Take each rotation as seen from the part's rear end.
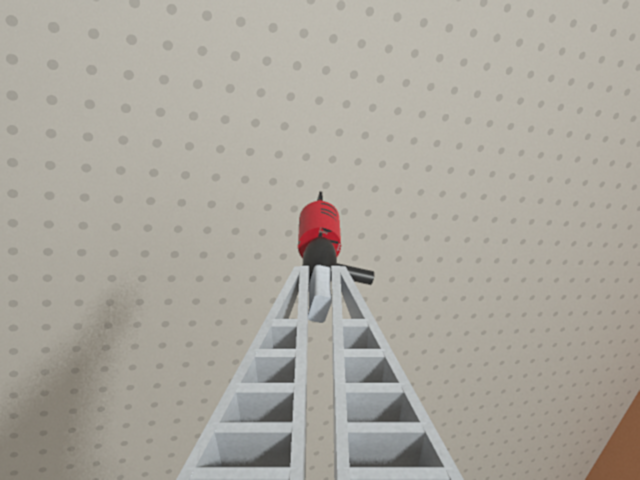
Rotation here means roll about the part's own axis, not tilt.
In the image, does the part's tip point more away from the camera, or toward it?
away

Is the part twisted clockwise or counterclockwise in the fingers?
clockwise
